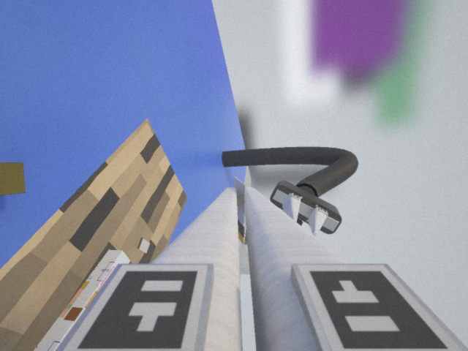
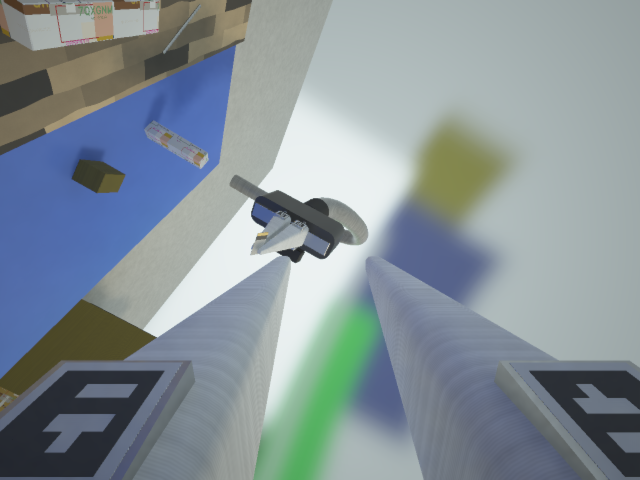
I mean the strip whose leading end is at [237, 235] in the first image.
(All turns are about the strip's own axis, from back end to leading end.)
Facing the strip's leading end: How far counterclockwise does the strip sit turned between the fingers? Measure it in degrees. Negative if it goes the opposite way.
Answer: -17

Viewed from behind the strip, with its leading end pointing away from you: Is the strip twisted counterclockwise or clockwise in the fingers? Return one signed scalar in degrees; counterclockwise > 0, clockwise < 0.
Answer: 17

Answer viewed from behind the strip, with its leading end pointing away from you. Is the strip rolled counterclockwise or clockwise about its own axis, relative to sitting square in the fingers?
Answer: Counterclockwise
